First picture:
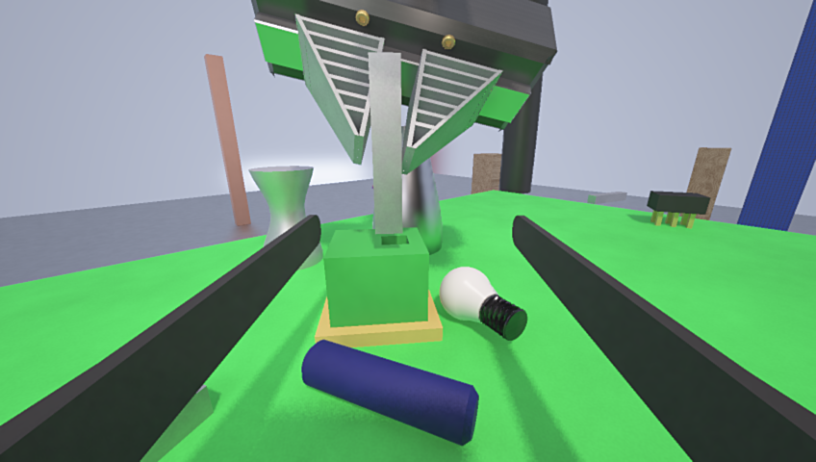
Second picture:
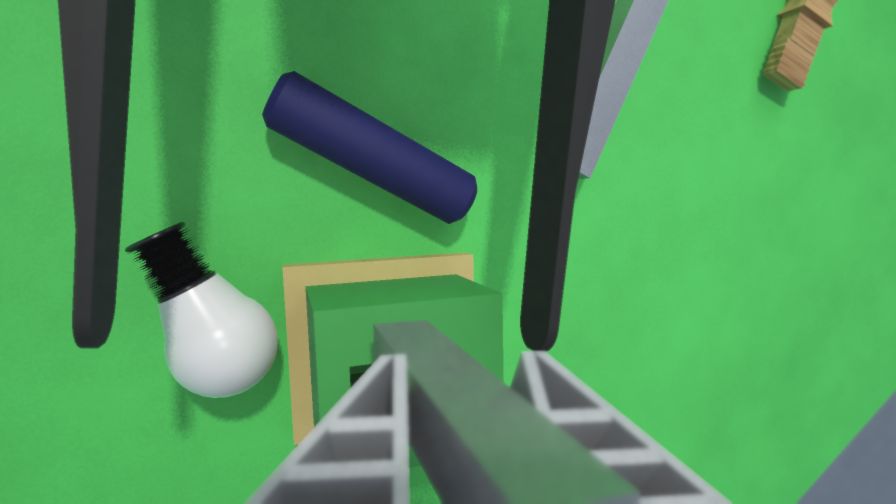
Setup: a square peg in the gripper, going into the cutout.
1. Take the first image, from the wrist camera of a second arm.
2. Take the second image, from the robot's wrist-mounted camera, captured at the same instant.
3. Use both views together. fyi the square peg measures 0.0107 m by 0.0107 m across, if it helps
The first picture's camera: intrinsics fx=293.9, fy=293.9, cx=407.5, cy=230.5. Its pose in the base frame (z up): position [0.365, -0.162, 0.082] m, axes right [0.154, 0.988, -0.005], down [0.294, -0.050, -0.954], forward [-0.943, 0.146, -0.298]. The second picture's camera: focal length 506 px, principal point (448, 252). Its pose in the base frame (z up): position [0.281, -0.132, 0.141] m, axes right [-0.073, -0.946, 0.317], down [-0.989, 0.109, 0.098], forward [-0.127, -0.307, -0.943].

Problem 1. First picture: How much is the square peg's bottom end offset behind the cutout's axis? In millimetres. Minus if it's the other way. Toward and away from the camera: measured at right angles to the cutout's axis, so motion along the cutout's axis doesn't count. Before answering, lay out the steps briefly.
The first picture: tip at (388, 229), cutout at (394, 239)
The second picture: tip at (400, 348), cutout at (379, 390)
Let g be the gap along the axis, d the offset away from the first picture's camera, and s the offset to the right in the first picture
s ≈ -2.5 mm
In the first picture it looks 4.2 mm out along the axis: 0.95 g + 0.33 d = 4.2
In the second picture it looks -5.0 mm out along the axis: 0.4 g + 0.82 d - 0.41 s = -5.0
Solving: g = 8.4 mm, d = -11.4 mm
So: -11.4
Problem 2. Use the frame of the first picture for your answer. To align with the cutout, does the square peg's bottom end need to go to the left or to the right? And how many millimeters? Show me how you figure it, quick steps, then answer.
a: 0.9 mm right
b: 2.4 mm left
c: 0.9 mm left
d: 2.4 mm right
Tip at (388, 229), cutout at (394, 239)
Gap along the axis ≈ 8.4 mm
Pushed straight in, it lands at (389, 249)
Its miss has a component of 5.6 px to the left
Scale that way ≈ 2.29 px/mm
Offset = 5.6 / 2.29 = 2.4 mm
So: d
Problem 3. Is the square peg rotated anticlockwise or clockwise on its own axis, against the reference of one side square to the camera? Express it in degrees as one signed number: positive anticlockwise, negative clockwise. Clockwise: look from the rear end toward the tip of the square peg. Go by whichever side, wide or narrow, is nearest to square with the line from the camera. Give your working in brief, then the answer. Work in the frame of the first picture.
Across its tip, its midline runs from (375, 230) to (401, 229)
Square to the camera, that would run from (375, 230) to (401, 229)
So it's rolled about 0°
So: 0
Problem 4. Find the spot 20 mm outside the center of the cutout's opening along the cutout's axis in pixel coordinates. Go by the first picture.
(393, 196)
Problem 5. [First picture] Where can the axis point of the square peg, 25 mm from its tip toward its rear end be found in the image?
(387, 167)
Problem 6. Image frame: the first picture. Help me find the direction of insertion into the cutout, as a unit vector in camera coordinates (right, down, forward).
[0.00, 0.95, 0.30]
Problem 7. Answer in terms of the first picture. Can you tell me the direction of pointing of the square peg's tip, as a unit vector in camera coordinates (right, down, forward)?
[0.00, 0.95, 0.30]
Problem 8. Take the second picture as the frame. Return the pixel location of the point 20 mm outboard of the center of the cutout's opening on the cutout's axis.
(401, 431)
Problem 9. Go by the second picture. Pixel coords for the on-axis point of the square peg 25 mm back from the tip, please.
(438, 394)
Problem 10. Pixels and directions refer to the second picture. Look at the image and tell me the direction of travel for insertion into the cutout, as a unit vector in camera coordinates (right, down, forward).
[-0.32, -0.10, 0.94]
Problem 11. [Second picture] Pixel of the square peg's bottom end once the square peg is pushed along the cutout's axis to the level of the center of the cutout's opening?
(391, 337)
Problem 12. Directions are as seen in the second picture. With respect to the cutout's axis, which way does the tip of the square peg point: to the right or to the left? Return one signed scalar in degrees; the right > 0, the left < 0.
0
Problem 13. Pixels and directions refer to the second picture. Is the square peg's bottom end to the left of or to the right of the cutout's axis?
right
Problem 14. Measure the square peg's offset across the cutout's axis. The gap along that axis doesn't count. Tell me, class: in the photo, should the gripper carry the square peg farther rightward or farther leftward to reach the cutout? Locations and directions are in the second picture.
It should carry it farther leftward.
